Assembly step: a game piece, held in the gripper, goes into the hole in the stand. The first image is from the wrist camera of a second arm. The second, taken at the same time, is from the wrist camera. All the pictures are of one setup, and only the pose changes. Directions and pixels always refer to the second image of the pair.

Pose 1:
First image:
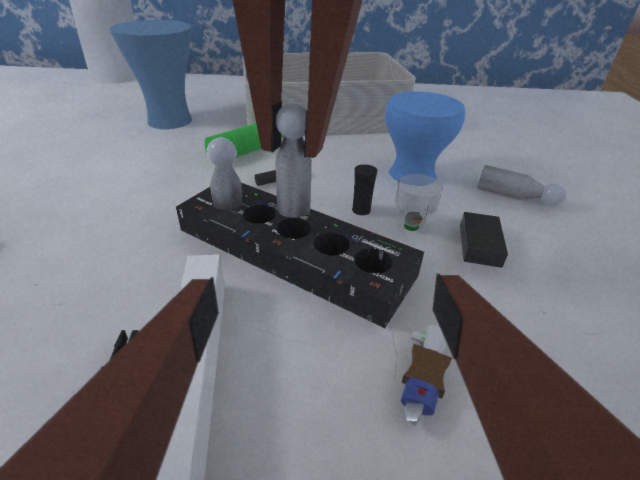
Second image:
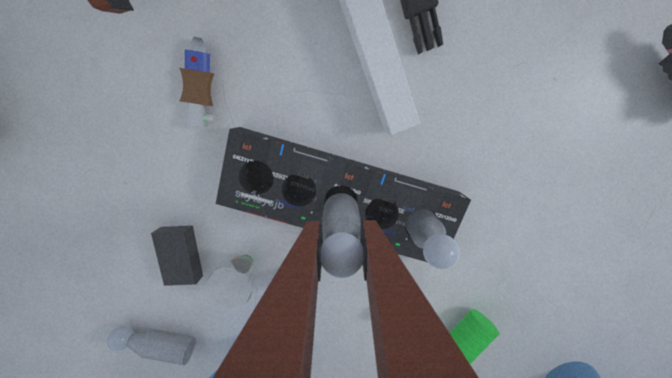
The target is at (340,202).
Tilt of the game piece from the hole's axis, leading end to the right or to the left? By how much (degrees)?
0.0°

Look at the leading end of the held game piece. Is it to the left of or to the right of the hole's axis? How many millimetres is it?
0.0 mm
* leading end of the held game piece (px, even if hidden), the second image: (341,209)
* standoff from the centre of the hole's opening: 16.6 mm

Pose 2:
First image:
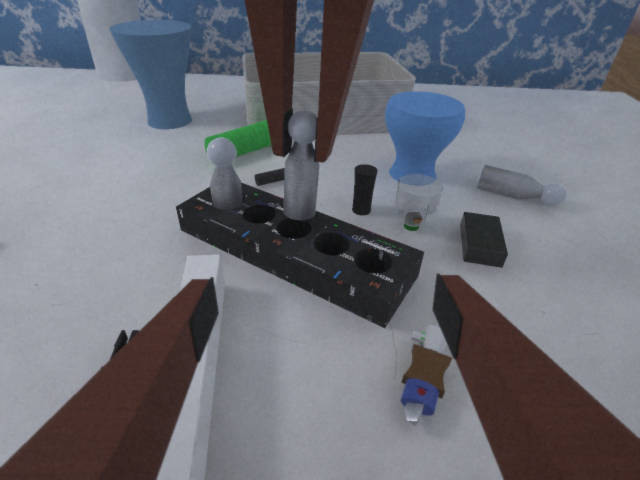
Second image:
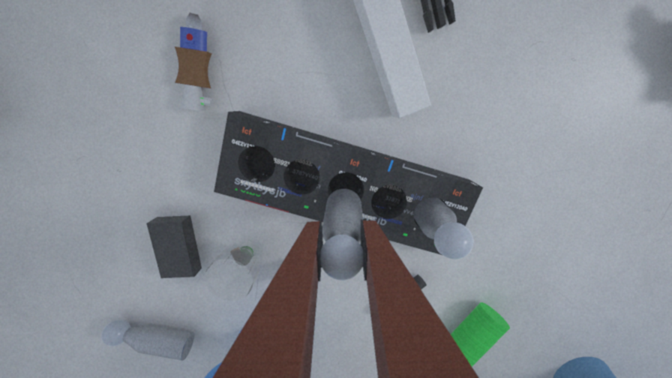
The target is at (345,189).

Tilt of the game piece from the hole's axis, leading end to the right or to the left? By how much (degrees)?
right, 2.0°

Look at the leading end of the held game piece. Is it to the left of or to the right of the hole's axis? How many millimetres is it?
left, 2.0 mm
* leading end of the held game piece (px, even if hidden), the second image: (343,204)
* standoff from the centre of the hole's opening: 8.9 mm

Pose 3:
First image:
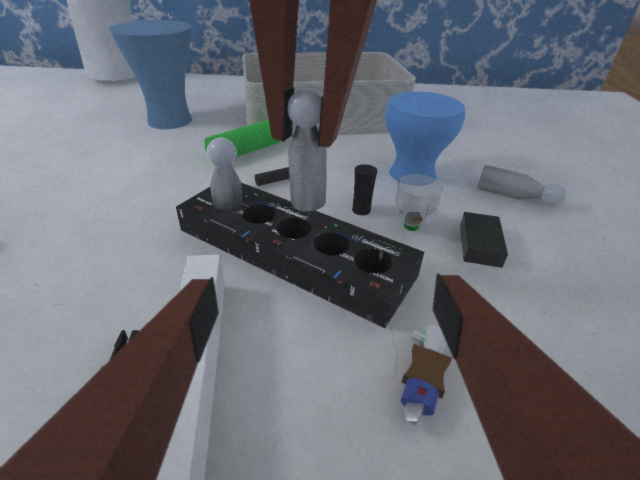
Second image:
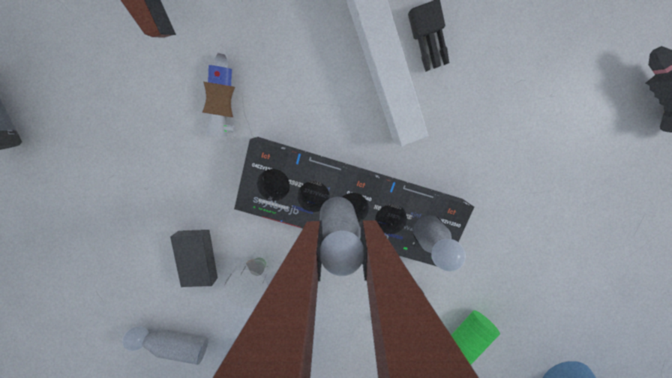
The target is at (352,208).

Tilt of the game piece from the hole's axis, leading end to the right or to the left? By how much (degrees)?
left, 1.9°

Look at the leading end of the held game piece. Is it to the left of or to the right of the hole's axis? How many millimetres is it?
left, 11.4 mm
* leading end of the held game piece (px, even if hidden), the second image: (337,213)
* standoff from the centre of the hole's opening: 28.3 mm

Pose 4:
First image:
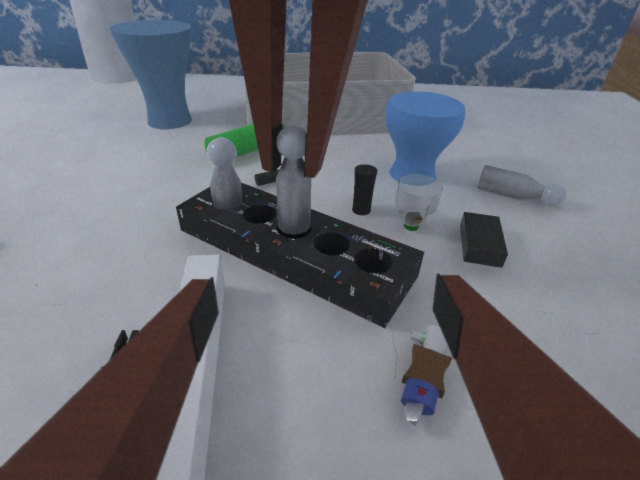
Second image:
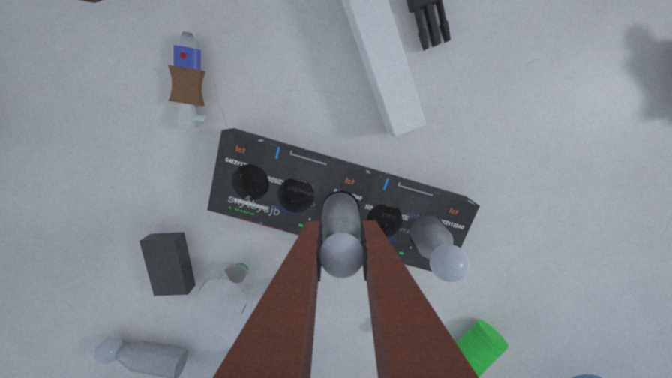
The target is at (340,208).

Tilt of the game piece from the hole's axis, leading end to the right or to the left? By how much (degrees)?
left, 0.4°

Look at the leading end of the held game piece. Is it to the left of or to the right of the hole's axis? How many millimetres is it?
left, 0.4 mm
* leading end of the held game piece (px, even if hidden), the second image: (340,209)
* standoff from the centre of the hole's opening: 2.9 mm
